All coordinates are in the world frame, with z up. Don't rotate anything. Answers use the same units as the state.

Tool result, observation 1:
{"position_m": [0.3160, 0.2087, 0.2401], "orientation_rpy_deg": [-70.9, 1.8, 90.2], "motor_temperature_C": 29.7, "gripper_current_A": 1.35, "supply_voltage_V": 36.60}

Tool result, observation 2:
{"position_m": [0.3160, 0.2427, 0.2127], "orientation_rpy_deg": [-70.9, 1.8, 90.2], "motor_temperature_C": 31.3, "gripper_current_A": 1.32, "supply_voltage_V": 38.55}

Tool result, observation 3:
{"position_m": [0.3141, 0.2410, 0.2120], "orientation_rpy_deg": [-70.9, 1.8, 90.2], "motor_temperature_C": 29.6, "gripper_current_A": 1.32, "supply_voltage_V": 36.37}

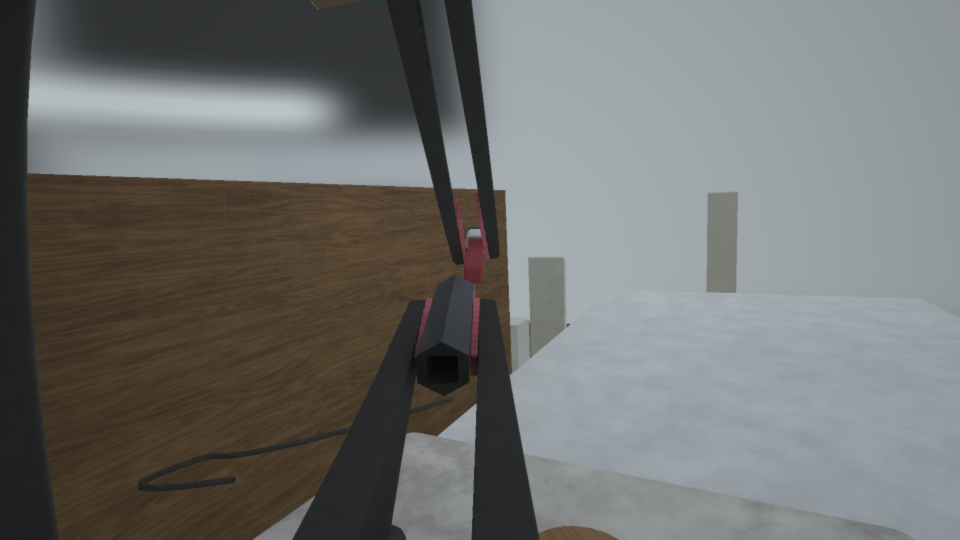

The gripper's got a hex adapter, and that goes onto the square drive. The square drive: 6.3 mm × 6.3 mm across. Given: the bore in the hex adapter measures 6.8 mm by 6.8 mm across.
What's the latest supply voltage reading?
36.37 V
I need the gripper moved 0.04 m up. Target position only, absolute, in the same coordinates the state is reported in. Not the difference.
[0.3141, 0.2410, 0.2520]
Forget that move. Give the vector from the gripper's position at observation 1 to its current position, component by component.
[-0.0019, 0.0323, -0.0281]
